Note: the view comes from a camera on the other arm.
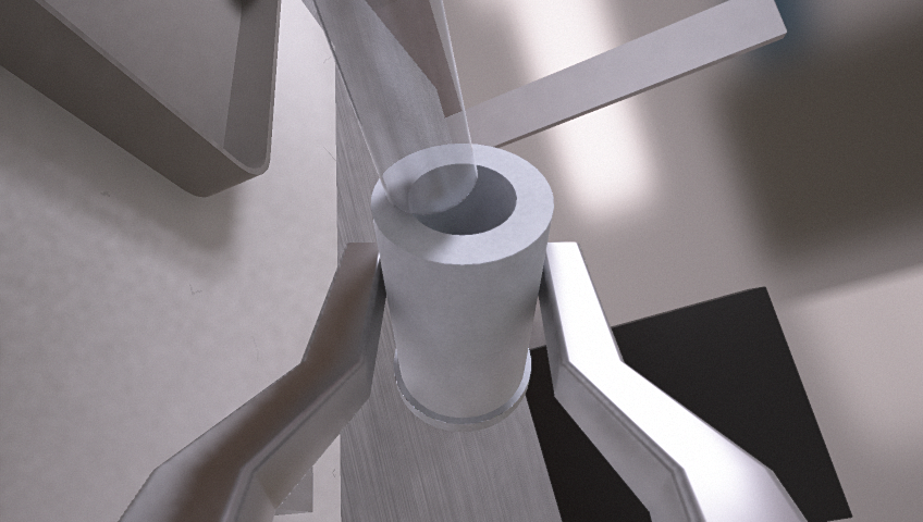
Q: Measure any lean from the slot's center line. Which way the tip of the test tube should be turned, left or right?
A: It should be turned to the left.
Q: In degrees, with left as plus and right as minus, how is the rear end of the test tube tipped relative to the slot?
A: +11°
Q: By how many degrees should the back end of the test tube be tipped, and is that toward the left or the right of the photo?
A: 11°, toward the right.
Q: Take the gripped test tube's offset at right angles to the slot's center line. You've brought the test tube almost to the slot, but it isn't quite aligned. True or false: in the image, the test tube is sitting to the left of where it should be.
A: True
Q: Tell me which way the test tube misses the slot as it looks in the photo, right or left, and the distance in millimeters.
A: Left, 4.7 millimeters
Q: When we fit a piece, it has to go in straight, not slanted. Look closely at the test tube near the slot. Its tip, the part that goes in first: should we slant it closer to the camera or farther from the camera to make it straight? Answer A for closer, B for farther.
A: B
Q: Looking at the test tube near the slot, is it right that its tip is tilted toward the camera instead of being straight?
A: Yes
